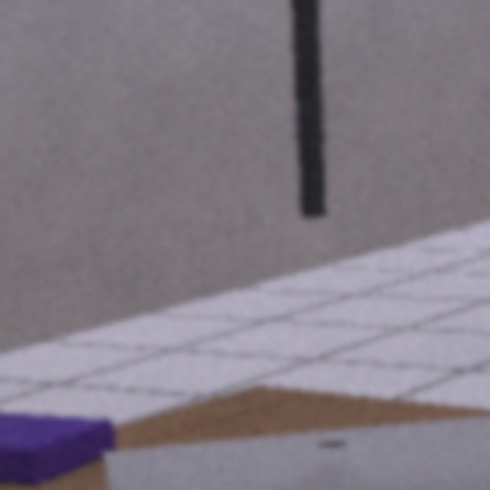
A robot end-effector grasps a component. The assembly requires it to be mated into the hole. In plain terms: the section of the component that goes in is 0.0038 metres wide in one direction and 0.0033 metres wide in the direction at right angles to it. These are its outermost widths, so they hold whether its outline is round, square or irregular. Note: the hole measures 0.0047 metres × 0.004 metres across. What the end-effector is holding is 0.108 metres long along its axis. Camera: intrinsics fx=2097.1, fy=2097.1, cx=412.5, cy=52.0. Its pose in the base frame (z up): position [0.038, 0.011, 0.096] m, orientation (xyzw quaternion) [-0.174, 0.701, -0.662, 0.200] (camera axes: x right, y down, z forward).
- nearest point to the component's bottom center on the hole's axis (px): (320, 220)
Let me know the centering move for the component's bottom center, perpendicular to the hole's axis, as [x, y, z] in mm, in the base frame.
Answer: [-3.2, 3.2, 0.0]
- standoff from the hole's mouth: 2.94 cm
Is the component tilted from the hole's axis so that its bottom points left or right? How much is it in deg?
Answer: 1 degree left
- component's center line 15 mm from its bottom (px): (309, 103)
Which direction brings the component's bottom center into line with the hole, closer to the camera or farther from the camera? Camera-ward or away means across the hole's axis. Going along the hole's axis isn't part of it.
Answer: closer
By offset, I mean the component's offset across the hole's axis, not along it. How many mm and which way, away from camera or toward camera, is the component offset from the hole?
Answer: 4.5 mm away from the camera.
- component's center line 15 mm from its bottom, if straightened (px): (307, 104)
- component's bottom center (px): (313, 217)
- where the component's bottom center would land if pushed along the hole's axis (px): (325, 437)
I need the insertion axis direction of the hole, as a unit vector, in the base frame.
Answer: [0.00, 0.00, -1.00]
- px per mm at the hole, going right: 7.7
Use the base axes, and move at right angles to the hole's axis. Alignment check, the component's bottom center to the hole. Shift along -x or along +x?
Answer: -x
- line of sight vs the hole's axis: 77 degrees
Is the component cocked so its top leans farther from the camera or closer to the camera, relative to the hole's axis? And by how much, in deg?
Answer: 2 degrees farther
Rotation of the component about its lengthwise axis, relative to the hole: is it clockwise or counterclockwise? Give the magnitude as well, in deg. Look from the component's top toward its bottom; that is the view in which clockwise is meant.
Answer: Unclear from this view: probably between 46 degrees clockwise and 12 degrees counterclockwise. I'd look again from closer, or from another side.
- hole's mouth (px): (332, 444)
